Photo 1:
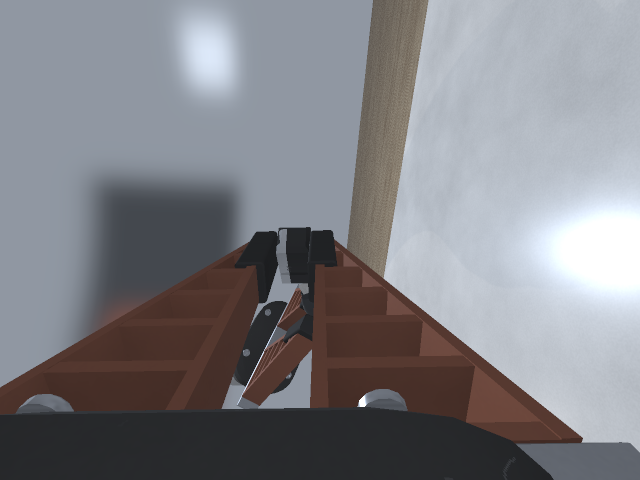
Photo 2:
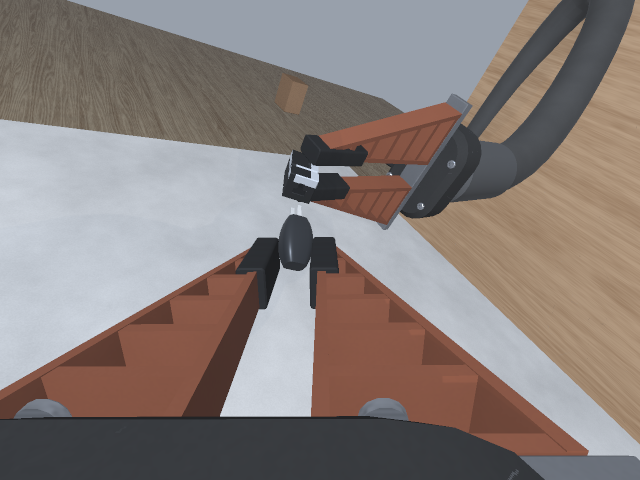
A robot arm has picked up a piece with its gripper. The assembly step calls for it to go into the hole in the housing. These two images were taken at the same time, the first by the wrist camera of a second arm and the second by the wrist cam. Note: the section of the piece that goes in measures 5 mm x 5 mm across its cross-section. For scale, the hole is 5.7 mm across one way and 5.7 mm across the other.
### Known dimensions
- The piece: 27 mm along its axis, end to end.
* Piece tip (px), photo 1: (303, 284)
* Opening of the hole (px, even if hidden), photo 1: (297, 271)
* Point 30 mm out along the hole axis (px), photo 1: (301, 303)
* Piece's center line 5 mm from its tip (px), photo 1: (307, 290)
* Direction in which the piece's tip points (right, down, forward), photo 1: [-0.33, -0.67, -0.66]
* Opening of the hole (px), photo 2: (300, 189)
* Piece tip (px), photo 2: (297, 207)
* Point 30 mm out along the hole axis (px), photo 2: (298, 232)
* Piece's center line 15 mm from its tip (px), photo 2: (295, 238)
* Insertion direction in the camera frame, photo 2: [-0.03, -0.67, 0.74]
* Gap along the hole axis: 12.0 mm
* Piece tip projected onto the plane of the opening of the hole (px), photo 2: (297, 192)
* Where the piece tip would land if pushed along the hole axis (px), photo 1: (302, 270)

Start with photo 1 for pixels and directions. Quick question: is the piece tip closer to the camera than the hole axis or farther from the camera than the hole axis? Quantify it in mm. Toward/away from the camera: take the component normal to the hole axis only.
0.2 mm farther

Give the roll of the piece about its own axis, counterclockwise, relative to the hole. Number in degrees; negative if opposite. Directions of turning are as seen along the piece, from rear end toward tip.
-7

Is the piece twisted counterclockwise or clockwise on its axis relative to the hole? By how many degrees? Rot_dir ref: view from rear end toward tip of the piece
7° clockwise

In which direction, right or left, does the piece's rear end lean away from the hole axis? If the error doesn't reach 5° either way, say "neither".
Right

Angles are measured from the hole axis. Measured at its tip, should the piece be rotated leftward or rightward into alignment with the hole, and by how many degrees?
Rightward, 17°

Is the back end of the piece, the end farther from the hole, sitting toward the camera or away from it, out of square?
Toward the camera

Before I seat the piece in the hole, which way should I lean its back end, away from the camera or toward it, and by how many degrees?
Away from the camera, by 8 degrees.
